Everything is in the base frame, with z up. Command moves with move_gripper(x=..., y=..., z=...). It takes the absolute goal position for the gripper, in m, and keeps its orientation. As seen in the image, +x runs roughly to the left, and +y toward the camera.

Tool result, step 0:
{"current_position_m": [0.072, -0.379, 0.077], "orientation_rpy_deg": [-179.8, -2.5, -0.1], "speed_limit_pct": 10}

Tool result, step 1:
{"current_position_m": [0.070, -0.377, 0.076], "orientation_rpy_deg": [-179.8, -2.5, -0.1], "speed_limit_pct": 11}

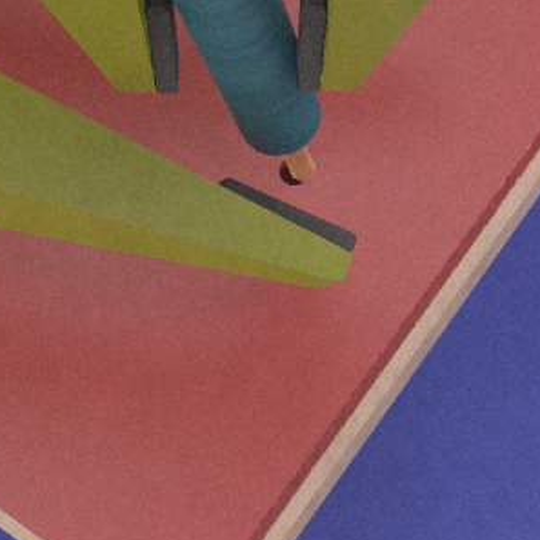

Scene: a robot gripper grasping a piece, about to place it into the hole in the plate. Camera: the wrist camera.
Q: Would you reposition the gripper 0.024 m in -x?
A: move_gripper(x=0.046, y=-0.377, z=0.076)
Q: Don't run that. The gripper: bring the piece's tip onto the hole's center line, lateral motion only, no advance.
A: move_gripper(x=0.072, y=-0.382, z=0.076)
